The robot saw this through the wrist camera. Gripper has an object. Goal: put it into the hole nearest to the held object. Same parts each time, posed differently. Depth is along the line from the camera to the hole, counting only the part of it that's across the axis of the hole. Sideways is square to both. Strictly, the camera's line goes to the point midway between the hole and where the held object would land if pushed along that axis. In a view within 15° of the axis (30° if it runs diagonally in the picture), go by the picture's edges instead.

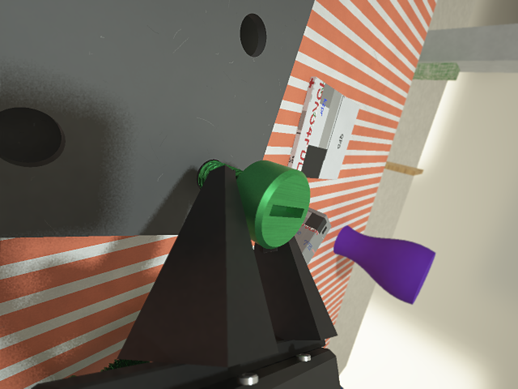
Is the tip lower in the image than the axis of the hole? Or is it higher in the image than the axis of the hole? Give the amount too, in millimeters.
0 mm
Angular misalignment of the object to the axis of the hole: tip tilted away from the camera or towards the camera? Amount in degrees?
0°
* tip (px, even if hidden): [211, 176]
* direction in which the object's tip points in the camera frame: [-0.71, -0.32, 0.63]

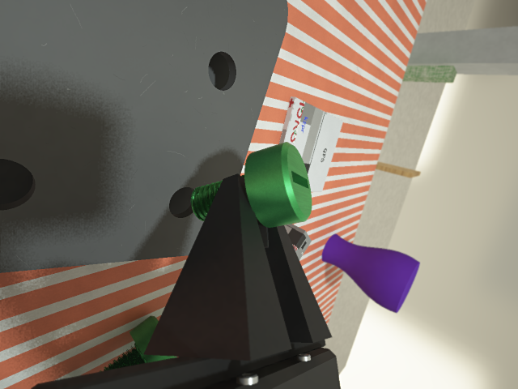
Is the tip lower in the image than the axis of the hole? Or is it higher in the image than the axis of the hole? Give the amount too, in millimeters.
4 mm higher
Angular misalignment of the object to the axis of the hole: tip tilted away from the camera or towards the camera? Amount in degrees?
1° towards
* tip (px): [201, 204]
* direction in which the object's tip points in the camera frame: [-0.89, 0.21, 0.41]

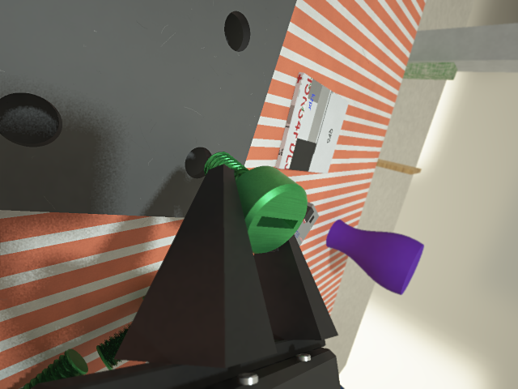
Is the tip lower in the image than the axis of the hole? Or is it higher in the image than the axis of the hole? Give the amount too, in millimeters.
2 mm higher
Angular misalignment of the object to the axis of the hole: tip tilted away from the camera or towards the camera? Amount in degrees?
3° away
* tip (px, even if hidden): [218, 166]
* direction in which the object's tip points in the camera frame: [-0.57, -0.51, 0.65]

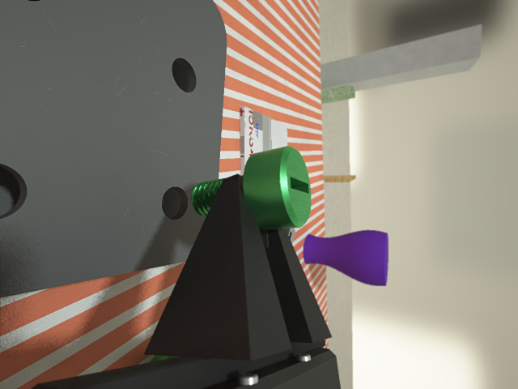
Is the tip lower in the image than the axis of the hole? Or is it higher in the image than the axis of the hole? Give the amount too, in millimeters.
2 mm higher
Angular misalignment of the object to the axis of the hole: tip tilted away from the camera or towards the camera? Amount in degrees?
3° towards
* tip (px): [202, 199]
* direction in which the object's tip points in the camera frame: [-0.88, 0.12, 0.45]

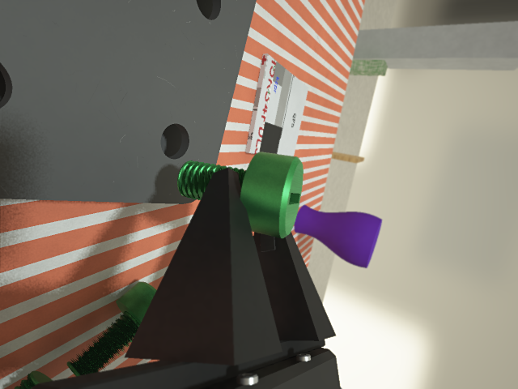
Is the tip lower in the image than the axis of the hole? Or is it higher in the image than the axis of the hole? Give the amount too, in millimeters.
14 mm lower
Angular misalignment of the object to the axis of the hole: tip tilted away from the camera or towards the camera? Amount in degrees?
12° towards
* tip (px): [187, 178]
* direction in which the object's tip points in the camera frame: [-0.94, -0.18, 0.30]

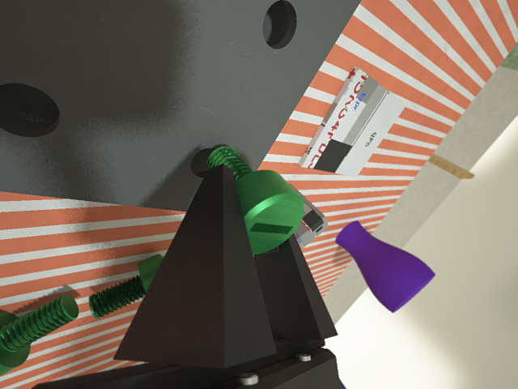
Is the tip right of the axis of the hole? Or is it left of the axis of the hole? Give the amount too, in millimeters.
6 mm right
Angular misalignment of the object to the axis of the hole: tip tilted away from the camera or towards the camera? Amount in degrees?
1° towards
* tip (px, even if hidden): [221, 159]
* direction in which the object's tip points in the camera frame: [-0.49, -0.62, 0.61]

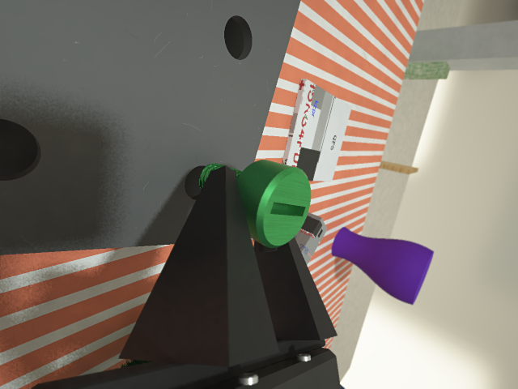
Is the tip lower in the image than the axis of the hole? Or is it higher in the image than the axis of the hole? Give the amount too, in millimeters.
4 mm higher
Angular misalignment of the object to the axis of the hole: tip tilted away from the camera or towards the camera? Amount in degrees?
1° away
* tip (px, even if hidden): [212, 179]
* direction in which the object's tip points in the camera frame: [-0.71, -0.28, 0.64]

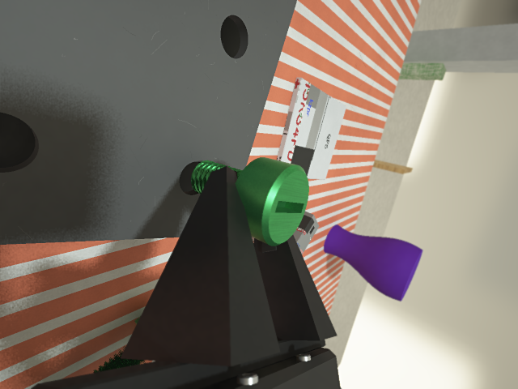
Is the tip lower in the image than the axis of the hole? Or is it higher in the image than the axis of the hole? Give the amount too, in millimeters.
2 mm higher
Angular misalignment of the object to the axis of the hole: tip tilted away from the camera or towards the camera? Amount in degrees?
4° towards
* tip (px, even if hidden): [203, 176]
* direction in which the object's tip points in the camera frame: [-0.79, -0.27, 0.55]
